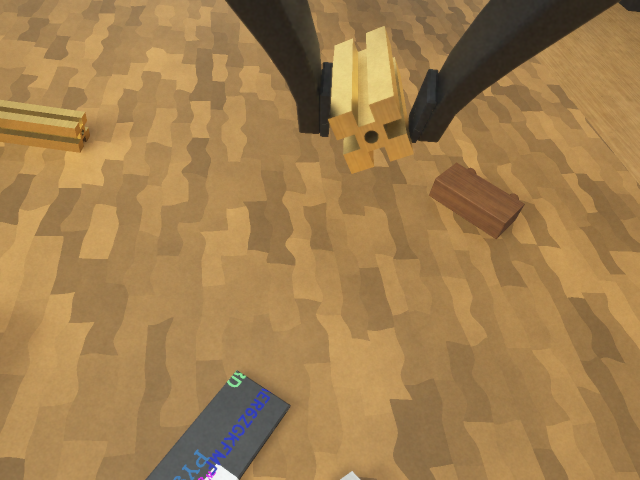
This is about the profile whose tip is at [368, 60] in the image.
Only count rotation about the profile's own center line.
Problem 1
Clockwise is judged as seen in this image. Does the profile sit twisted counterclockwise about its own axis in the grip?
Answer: yes
